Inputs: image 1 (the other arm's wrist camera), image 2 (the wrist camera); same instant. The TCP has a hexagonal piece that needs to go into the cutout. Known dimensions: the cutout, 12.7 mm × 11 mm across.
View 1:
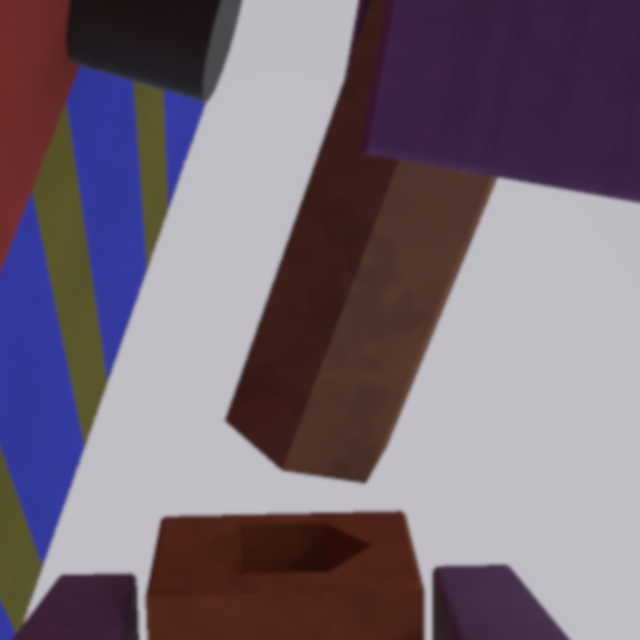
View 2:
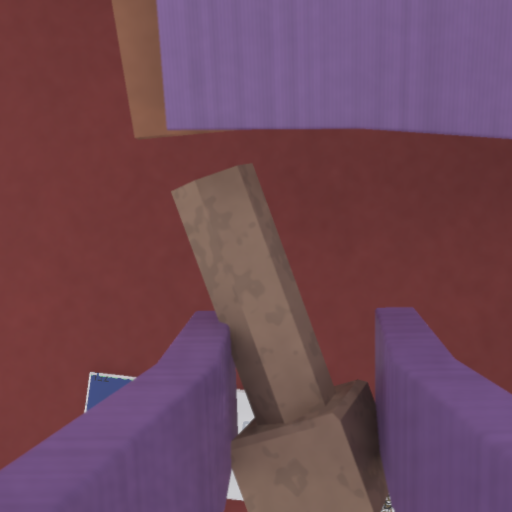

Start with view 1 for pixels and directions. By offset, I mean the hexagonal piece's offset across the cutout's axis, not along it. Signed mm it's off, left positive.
-1.8 mm

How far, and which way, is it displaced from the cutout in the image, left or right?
1.8 mm right

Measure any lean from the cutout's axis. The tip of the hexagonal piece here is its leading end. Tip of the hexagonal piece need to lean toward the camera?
Yes

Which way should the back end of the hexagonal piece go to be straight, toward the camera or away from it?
Away from the camera, by 15°.

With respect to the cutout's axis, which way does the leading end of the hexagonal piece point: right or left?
left

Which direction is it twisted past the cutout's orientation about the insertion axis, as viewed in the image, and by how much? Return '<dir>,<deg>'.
counterclockwise,14

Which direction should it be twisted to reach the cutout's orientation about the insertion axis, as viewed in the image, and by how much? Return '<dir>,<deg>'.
clockwise,14

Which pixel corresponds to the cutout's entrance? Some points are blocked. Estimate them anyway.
(283, 547)

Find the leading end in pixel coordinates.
(307, 434)

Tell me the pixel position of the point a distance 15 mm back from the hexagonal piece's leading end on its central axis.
(378, 247)

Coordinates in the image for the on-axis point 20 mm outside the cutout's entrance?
(277, 270)

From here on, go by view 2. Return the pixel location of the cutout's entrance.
(205, 117)

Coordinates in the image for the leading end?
(212, 177)

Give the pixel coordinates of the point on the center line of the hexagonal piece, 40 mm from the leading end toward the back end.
(307, 436)

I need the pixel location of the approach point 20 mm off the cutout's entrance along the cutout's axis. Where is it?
(222, 247)

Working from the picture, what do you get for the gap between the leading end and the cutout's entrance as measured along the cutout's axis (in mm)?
8.3 mm

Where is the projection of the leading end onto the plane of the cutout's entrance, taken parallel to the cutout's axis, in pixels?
(204, 120)

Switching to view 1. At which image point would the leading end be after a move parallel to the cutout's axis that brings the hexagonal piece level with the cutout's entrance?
(309, 546)
